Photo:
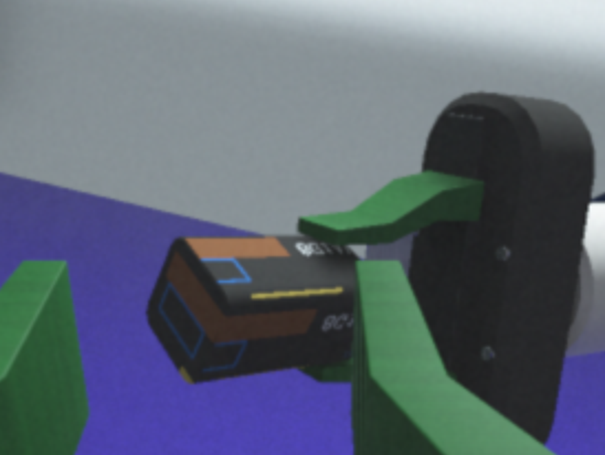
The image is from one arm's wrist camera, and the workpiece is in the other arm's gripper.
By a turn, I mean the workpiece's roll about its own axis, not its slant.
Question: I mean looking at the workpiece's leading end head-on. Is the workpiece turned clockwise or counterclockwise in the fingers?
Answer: Clockwise
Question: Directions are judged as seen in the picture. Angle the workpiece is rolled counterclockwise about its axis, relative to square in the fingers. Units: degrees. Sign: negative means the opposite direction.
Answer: -25
